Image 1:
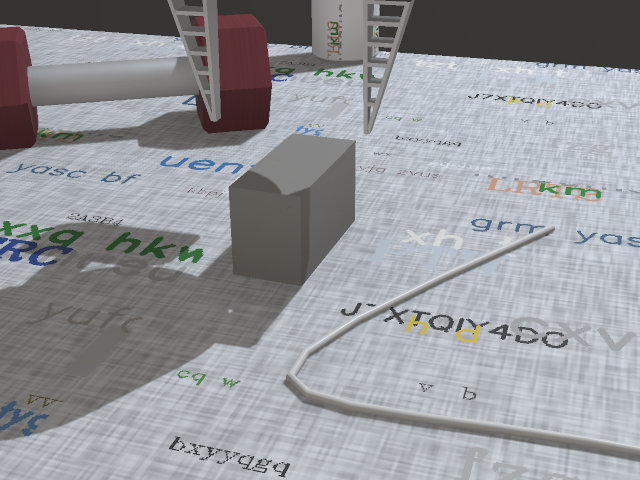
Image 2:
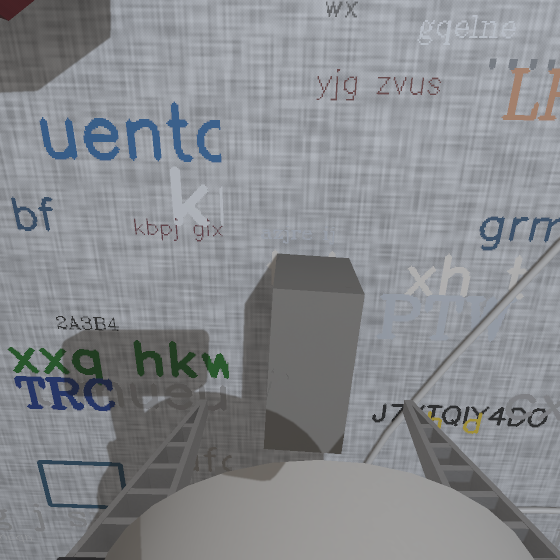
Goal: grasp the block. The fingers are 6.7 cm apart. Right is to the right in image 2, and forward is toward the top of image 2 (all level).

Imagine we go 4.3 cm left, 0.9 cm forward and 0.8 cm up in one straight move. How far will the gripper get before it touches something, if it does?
All the way
